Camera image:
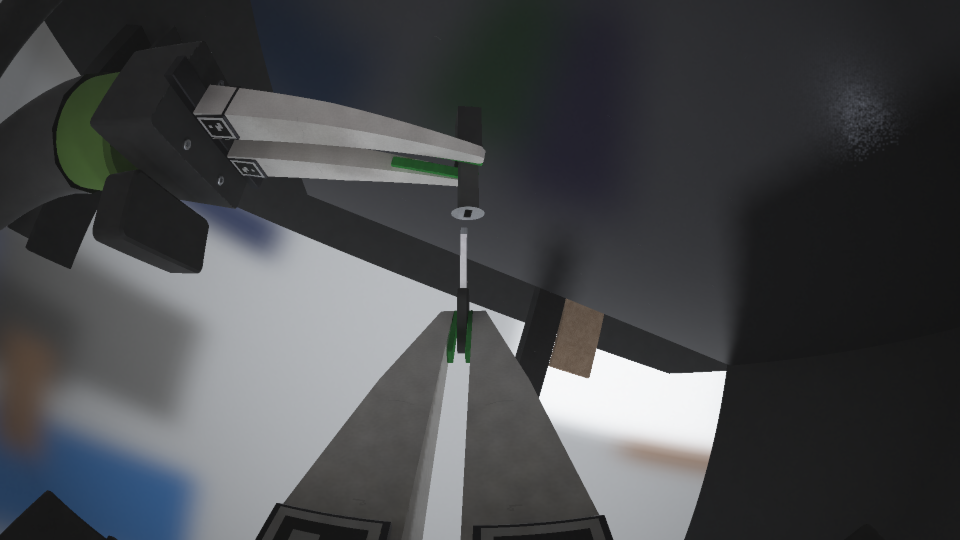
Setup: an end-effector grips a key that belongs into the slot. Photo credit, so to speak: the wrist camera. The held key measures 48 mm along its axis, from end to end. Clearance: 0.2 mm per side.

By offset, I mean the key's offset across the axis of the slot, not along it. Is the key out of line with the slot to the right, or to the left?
left
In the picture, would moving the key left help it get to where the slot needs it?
No
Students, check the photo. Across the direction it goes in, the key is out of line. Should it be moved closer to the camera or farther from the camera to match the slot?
Closer
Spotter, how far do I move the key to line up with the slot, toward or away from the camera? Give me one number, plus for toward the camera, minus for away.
+4 mm
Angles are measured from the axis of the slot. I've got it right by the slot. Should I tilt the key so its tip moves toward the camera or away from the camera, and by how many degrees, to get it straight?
Tip away from the camera, 11°
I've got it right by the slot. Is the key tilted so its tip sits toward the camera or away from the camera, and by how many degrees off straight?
Tip toward the camera, 11°
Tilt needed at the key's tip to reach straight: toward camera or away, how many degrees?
Away, 11°
